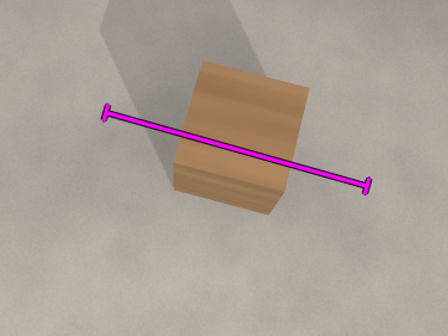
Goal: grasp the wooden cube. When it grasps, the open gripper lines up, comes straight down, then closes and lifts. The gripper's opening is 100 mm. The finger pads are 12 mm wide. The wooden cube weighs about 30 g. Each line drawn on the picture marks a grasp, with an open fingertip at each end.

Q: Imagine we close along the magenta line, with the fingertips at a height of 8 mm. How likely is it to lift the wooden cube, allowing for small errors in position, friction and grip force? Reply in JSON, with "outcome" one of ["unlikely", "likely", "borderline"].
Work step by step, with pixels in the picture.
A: Open fingertips: (105, 112) and (367, 186)
Way in: clear.
The fingers overlap it by 28 mm from their tips.
Width at the pads: 36 mm
Once gripped, the pads press on it head-on.
Weight: about 30 g
Center of mass: (237, 142), 1 mm horizontally from the middle of where it's gripped
The pads can hold that.
Answer: {"outcome": "likely"}
